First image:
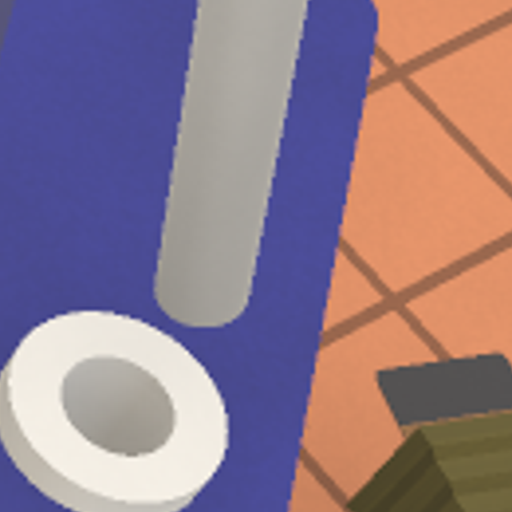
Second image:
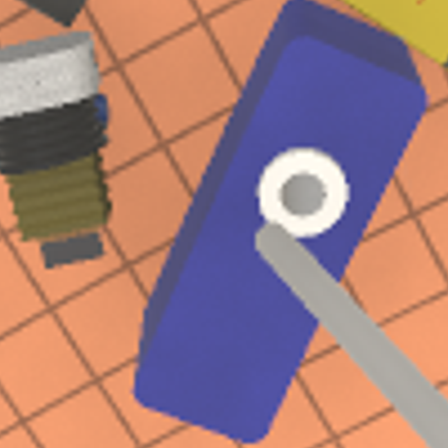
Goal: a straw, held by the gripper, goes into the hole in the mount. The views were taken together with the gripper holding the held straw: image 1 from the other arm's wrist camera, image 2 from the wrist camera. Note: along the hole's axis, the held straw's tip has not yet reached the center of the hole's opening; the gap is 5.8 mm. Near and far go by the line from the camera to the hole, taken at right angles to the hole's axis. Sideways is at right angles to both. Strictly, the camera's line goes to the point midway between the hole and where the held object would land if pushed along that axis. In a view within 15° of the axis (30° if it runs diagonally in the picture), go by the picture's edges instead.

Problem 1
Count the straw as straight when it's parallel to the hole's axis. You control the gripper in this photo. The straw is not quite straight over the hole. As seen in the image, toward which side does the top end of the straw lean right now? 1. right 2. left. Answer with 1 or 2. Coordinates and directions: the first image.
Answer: 2
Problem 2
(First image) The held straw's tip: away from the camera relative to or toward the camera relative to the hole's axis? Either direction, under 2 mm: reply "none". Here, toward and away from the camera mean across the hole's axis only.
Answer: Away
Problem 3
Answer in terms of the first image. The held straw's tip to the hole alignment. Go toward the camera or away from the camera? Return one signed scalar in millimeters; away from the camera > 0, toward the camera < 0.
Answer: -9.2
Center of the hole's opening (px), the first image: (117, 405)
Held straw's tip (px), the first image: (201, 290)
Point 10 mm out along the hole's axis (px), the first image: (170, 337)
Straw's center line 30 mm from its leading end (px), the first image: (243, 51)
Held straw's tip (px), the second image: (271, 239)
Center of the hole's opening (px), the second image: (302, 194)
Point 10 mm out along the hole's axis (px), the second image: (304, 210)
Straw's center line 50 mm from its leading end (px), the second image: (365, 342)
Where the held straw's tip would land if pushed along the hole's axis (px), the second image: (271, 229)
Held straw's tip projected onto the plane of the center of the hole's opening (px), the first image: (171, 330)
